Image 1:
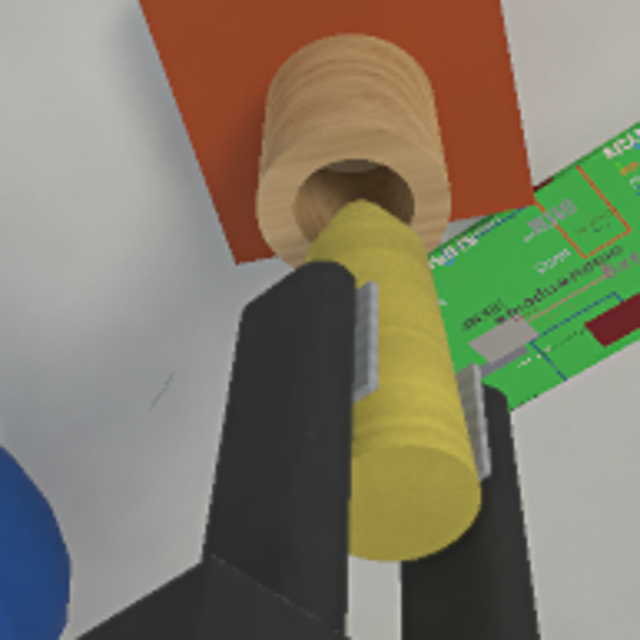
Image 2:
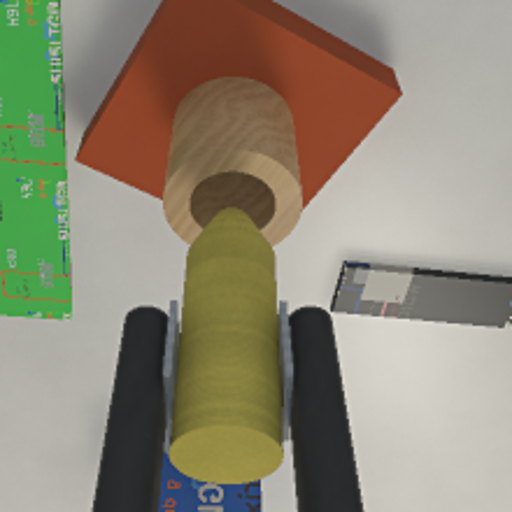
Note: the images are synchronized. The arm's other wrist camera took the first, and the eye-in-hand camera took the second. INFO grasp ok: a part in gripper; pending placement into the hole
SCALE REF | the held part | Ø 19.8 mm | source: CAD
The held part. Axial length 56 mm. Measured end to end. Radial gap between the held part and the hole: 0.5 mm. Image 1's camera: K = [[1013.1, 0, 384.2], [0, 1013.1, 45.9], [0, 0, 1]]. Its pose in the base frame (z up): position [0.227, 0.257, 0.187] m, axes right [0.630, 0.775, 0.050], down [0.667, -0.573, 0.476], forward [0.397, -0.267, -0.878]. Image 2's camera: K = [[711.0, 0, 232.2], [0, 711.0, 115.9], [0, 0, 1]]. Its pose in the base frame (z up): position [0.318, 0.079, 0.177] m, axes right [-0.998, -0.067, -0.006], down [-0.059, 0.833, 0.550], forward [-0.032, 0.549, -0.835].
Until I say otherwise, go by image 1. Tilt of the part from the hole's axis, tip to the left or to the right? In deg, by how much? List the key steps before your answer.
Tip at x=359, y=222
50 mm back along its center line: x=392, y=462
If it were straight, that would be at x=371, y=473
The difference has a component of 21.9 px to the right
At about 8.03 px/mm, that's 21.9 / 8.03 = 2.7 mm
Its back end leans asin(2.7 / 50) = 3° that way, so its tip points to the left
Answer: left, 3 degrees

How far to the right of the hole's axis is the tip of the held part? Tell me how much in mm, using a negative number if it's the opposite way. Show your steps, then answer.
Tip at x=359, y=222, hole at x=354, y=209
Gap along the axis ≈ 4.4 mm
Pushed straight in, it lands at x=359, y=206
Its miss has a component of 5.0 px to the right
Scale that way ≈ 5.81 px/mm
Offset = 5.0 / 5.81 = 0.9 mm
Answer: 0.9

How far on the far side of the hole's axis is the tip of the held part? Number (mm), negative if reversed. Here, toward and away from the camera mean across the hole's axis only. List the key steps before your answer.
Image 1: tip at x=359, y=222, hole at x=354, y=209
Image 2: tip at x=231, y=221, hole at x=232, y=205
Let g be the gap along the axis, d the offset away from image 1's camera, and s the offset to the right in image 1
s ≈ 0.9 mm
In image 1 it looks 2.2 mm out along the axis: 0.61 g + 0.79 d = 2.2
In image 2 it looks 3.6 mm out along the axis: 0.65 g - 0.5 d + 0.57 s = 3.6
Solving: g = 4.3 mm, d = -0.6 mm
Answer: -0.6
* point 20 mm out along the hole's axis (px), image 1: x=357, y=288
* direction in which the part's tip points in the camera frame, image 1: [-0.10, -0.44, 0.89]
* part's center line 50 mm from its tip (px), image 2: x=227, y=421
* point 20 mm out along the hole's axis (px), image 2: x=232, y=266
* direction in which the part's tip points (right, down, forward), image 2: [0.02, -0.60, 0.80]
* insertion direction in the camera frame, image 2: [0.01, -0.55, 0.83]
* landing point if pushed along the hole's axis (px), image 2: x=232, y=209
